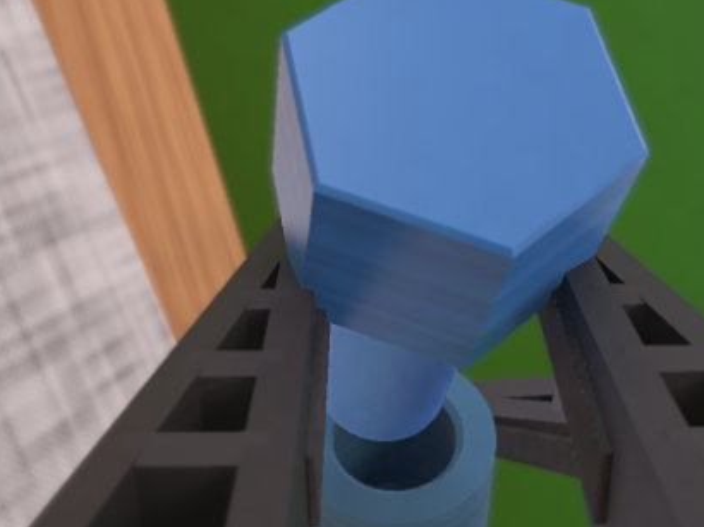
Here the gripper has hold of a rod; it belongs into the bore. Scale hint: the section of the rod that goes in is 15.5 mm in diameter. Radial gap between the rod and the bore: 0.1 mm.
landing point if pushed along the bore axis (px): (381, 436)

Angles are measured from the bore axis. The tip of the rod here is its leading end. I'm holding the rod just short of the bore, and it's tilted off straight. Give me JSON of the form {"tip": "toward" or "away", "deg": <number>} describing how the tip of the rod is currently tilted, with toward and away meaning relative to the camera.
{"tip": "away", "deg": 12.8}

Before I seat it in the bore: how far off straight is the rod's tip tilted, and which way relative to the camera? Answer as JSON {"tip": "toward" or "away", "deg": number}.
{"tip": "away", "deg": 12.8}
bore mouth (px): (394, 432)

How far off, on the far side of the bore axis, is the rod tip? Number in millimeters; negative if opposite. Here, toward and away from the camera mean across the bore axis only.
-0.6
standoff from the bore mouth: 11.8 mm
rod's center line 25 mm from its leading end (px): (410, 273)
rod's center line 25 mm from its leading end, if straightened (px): (379, 228)
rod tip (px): (381, 378)

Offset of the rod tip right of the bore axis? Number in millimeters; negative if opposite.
-1.5
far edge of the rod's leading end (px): (382, 319)

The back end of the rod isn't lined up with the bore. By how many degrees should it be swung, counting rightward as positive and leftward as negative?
-7.1°
